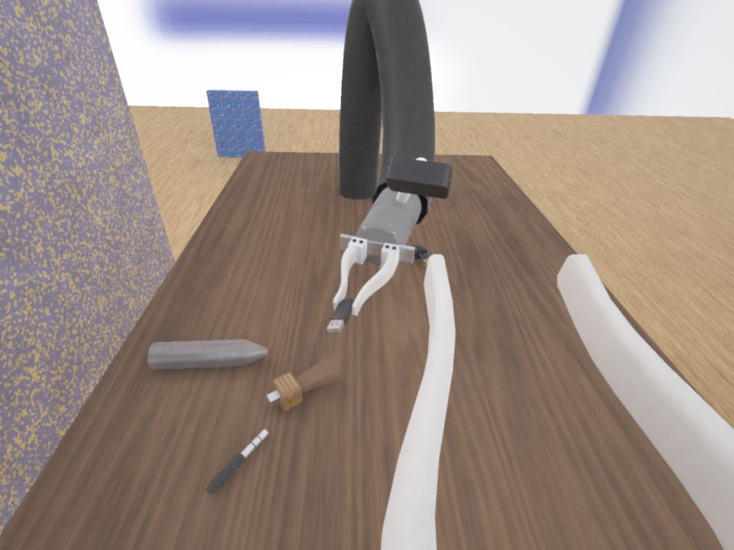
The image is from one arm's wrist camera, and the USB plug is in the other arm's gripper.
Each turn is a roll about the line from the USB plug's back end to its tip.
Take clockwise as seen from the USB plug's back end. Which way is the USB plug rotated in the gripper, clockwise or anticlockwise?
Clockwise
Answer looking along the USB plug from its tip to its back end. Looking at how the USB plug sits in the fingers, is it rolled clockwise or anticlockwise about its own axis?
Anticlockwise
